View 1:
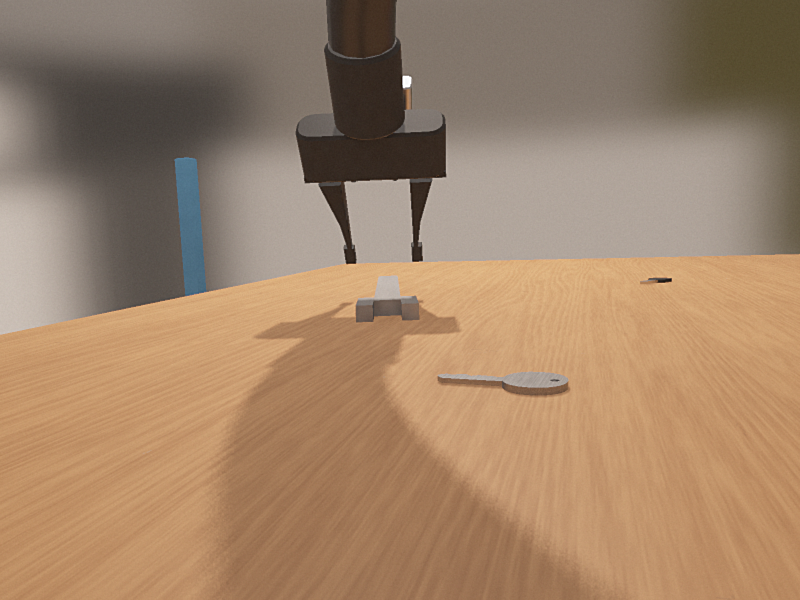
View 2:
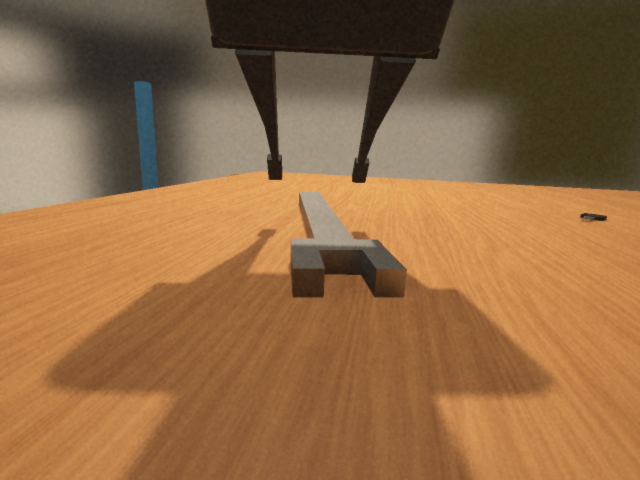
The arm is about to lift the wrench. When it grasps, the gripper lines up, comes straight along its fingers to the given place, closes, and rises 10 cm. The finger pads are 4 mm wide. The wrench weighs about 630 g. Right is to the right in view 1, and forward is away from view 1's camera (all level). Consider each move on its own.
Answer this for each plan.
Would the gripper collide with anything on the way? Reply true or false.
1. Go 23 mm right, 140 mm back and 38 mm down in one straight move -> true
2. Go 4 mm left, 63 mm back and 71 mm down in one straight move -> true
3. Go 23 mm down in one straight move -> false
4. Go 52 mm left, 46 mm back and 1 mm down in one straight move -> false
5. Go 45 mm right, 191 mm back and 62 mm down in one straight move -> true
